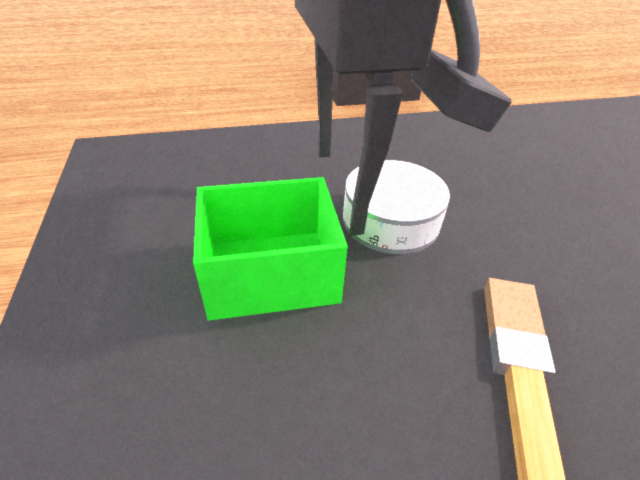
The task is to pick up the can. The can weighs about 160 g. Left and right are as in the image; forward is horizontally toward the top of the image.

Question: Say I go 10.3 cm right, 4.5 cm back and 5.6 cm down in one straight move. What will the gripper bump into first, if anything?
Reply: The can
